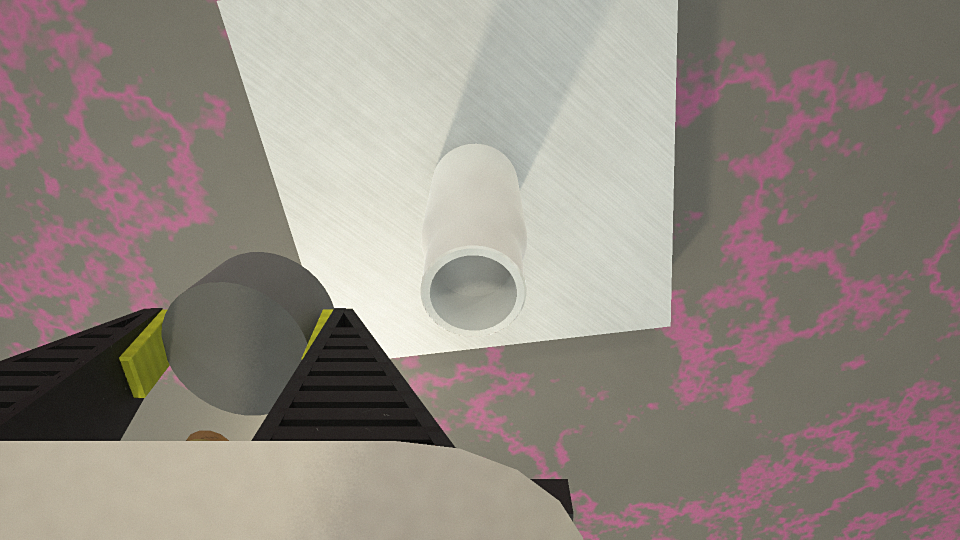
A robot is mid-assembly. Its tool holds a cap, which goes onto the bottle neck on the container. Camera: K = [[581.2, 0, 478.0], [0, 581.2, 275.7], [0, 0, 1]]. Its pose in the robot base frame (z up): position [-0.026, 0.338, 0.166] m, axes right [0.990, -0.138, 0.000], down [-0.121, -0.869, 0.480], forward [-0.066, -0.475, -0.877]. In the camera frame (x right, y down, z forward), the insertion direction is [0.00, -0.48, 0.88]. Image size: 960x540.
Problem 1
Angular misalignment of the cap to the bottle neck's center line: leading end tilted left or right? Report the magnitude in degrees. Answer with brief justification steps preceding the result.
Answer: Leading end at (270, 314)
10 mm back along its center line: (249, 337)
If it were straight, that would be at (254, 342)
The difference has a component of 6.3 px left
At about 5.25 px/mm, that's 6.3 / 5.25 = 1.2 mm
Its back end leans asin(1.2 / 10) = 7° that way, so its leading end points right
Answer: right, 7°
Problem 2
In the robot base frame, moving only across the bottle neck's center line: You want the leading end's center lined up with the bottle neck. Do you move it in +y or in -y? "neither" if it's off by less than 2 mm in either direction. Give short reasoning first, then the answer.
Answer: Move right ≈ 40.9 mm, along [0.89, -0.45, 0.00]
Move away from the camera ≈ -13.9 mm, along [-0.45, -0.89, 0.00]
y: 40.9 × -0.45 + -13.9 × -0.89 = -6.0 mm
Answer: -y
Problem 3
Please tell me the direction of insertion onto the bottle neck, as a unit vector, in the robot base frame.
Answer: [0.00, 0.00, -1.00]
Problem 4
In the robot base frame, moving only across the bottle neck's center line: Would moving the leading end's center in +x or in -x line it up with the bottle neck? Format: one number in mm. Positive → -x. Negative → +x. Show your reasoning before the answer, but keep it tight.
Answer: Move right ≈ 40.9 mm, along [0.89, -0.45, 0.00]
Move away from the camera ≈ -13.9 mm, along [-0.45, -0.89, 0.00]
x: 40.9 × 0.89 + -13.9 × -0.45 = 42.7 mm
Answer: -42.7
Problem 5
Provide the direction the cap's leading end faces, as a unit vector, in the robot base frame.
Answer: [0.08, -0.11, -0.99]
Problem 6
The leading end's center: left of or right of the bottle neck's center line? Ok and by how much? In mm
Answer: left, 40.9 mm
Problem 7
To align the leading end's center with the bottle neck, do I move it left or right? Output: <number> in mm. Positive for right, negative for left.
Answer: 40.9
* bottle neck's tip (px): (473, 294)
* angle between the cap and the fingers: 8°
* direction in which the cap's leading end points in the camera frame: [0.09, -0.39, 0.91]
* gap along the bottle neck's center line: 8.7 mm
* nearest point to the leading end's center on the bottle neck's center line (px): (473, 314)
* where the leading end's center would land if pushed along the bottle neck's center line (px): (282, 294)
